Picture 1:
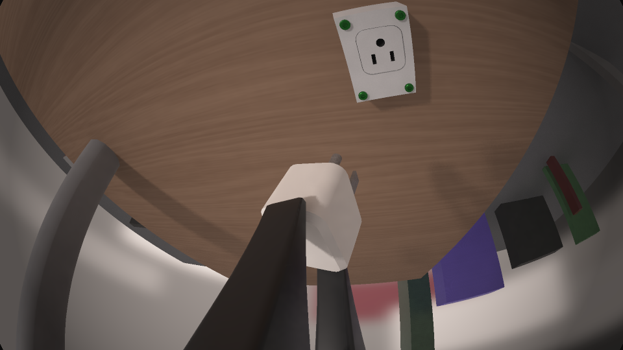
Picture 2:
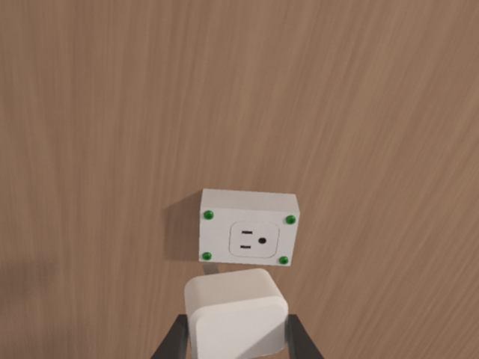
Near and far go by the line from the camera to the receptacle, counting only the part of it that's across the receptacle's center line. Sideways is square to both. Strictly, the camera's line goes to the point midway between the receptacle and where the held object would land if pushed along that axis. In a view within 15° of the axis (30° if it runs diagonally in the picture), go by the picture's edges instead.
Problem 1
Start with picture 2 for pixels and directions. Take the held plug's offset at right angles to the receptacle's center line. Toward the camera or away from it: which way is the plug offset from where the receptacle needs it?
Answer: Toward
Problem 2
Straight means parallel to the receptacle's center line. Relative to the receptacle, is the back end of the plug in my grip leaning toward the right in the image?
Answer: Yes
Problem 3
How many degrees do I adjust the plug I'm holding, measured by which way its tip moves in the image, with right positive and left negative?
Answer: 13°
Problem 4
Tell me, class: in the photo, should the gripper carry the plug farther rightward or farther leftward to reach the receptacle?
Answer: It should carry it farther rightward.
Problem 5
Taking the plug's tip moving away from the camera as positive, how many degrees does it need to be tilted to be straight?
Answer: -15°
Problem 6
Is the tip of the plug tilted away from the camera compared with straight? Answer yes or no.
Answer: yes
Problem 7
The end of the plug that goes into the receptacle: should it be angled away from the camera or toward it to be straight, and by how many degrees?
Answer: Toward the camera, 15°
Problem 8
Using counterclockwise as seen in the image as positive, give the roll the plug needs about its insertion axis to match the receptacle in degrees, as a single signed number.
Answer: -4
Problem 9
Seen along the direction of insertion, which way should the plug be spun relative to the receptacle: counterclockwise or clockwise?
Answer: It should be spun clockwise.
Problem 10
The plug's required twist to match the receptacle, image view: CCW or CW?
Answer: CW
